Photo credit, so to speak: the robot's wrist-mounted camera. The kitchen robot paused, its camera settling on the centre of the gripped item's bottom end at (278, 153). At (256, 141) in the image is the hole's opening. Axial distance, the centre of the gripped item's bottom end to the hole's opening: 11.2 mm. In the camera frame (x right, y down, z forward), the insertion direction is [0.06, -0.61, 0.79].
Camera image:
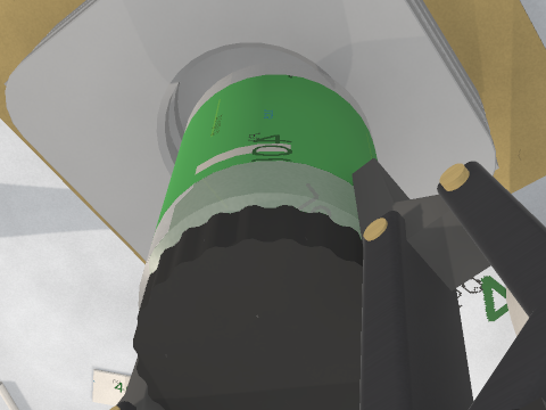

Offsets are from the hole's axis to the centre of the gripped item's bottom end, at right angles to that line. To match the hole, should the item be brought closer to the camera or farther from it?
Farther

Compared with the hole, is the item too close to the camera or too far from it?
Too close

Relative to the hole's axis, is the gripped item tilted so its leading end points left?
yes

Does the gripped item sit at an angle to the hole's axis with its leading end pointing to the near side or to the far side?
far side
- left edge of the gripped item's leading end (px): (192, 135)
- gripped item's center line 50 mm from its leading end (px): (275, 244)
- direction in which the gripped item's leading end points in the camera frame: [-0.02, -0.56, 0.83]
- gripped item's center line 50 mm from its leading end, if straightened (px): (258, 255)
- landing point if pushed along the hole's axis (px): (282, 135)
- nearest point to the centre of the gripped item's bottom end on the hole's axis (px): (252, 160)
